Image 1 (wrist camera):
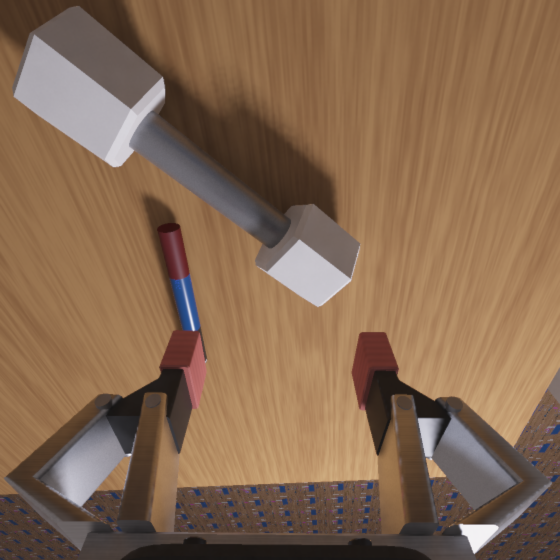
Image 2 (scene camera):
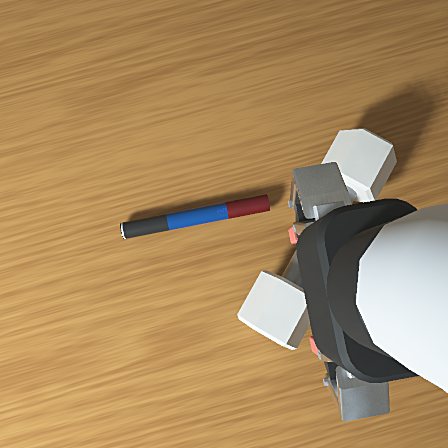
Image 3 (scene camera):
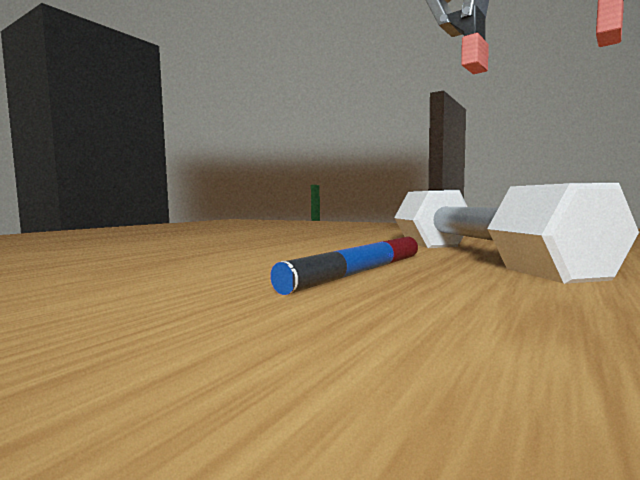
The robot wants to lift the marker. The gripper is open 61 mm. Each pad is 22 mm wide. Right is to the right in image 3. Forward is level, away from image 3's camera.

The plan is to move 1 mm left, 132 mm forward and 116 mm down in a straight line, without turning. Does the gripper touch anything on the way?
Yes
